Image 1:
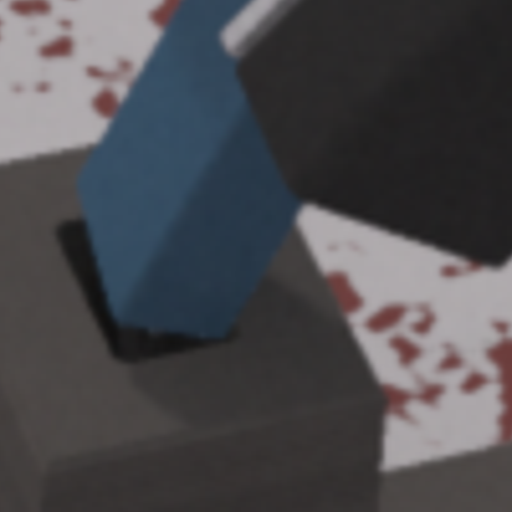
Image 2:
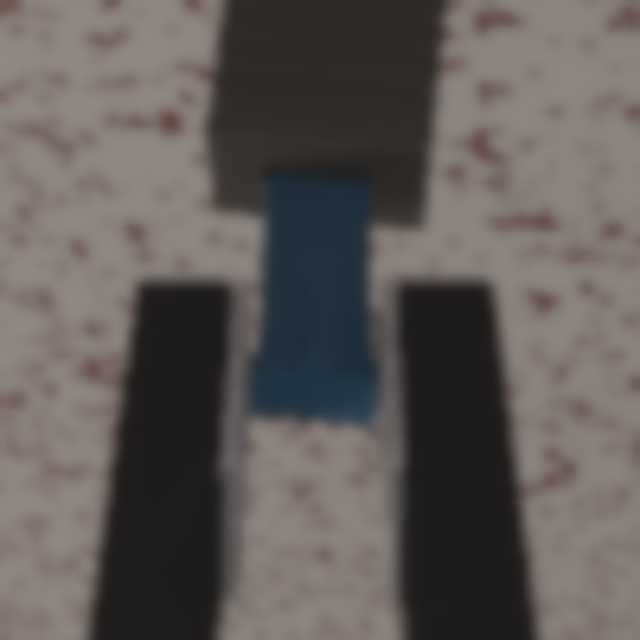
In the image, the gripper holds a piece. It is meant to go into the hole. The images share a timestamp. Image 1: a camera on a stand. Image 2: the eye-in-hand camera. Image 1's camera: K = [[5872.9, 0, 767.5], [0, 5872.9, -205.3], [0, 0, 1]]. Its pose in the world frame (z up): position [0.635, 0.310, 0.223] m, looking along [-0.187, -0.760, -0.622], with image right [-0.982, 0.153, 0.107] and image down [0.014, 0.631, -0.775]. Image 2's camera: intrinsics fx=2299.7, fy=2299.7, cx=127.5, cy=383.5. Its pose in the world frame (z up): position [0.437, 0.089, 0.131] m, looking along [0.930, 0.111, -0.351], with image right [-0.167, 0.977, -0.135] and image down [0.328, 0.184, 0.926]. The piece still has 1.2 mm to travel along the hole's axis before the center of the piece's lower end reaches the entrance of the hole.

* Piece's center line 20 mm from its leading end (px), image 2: [313, 367]
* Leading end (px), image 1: [147, 261]
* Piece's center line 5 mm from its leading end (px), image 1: [195, 182]
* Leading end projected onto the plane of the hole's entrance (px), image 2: [317, 185]
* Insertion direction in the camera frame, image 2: [0.14, -0.93, 0.35]

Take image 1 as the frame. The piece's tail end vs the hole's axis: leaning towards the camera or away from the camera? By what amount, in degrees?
Away, 3°
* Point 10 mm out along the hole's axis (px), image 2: [305, 290]

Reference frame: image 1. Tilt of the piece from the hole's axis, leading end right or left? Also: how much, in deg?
Left, 22°

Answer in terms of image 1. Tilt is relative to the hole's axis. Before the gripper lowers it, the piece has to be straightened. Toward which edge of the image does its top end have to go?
Left
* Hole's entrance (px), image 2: [317, 185]
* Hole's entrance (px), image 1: [146, 281]
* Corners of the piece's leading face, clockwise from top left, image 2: [268, 170], [372, 179], [363, 225], [261, 216]
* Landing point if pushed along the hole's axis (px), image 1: [146, 281]

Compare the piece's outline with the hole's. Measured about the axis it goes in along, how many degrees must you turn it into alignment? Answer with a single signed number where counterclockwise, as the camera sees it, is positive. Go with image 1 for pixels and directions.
+6 degrees
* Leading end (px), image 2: [316, 198]
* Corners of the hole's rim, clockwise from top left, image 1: [49, 224], [174, 198], [244, 338], [116, 366]
